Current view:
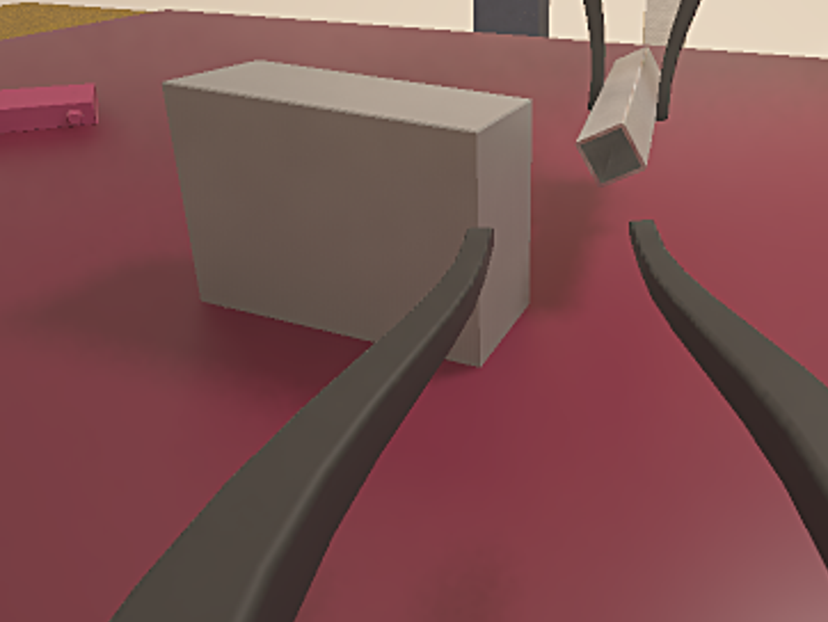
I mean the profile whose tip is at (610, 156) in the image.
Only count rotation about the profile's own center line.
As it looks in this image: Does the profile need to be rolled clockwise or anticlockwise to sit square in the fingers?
clockwise
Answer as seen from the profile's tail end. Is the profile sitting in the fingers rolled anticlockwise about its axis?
no
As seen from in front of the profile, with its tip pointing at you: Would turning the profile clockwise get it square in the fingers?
yes
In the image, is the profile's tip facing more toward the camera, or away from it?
toward
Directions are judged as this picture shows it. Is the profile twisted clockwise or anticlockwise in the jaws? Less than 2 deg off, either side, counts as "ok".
anticlockwise
